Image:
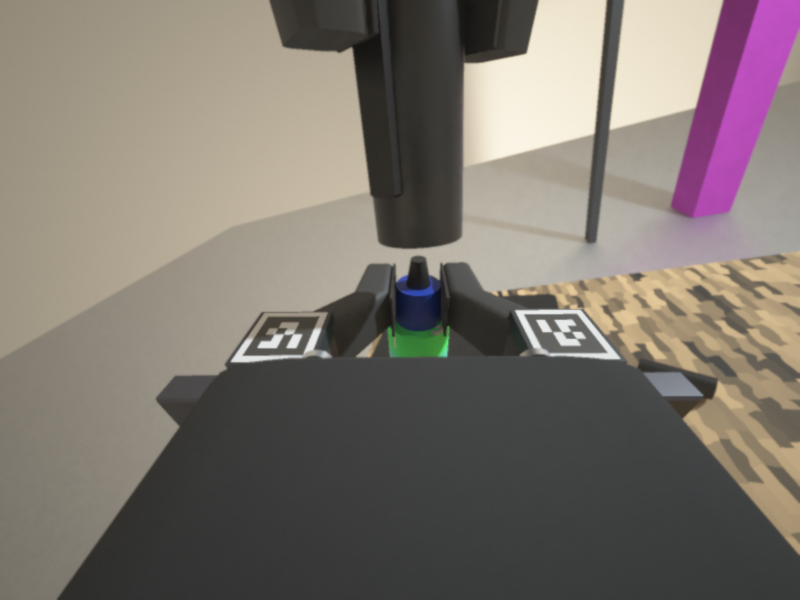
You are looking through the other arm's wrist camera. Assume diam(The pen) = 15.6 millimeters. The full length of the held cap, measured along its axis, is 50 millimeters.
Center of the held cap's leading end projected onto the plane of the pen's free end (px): (419, 283)
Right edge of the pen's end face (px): (426, 258)
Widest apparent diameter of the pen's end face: 16 px
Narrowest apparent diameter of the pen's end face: 7 px
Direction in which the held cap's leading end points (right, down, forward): [0.07, 0.90, 0.42]
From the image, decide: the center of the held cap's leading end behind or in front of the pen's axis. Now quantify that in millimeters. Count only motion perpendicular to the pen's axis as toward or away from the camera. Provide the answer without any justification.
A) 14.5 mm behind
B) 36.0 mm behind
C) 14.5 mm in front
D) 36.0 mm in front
C
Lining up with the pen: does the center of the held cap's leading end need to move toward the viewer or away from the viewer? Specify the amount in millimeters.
Away, 14.5 mm
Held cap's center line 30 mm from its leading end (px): (410, 75)
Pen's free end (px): (418, 258)
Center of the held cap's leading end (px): (419, 237)
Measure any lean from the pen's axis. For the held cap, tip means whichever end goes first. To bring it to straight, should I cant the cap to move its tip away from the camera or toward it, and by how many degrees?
Tip away from the camera, 8°
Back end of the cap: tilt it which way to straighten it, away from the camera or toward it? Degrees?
Toward the camera, 8°
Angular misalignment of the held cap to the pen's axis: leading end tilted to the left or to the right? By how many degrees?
Right, 3 degrees
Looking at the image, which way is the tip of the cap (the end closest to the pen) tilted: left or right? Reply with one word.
right
